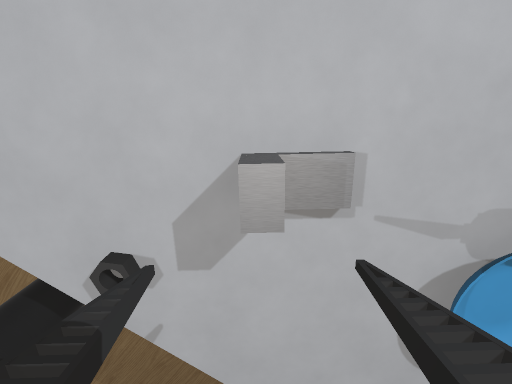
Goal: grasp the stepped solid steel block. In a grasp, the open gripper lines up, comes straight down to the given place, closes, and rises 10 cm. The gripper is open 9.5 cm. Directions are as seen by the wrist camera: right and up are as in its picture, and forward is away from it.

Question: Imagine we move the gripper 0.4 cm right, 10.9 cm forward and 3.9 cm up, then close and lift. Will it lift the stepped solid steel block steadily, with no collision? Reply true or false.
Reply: true

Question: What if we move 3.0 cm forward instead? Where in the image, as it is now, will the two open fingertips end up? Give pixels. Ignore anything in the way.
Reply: [175, 252] and [334, 248]

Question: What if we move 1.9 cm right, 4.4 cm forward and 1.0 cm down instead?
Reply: [211, 263] and [356, 260]

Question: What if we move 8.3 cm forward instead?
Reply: [197, 237] and [313, 234]

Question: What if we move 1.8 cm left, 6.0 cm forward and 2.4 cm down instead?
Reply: [164, 276] and [296, 273]
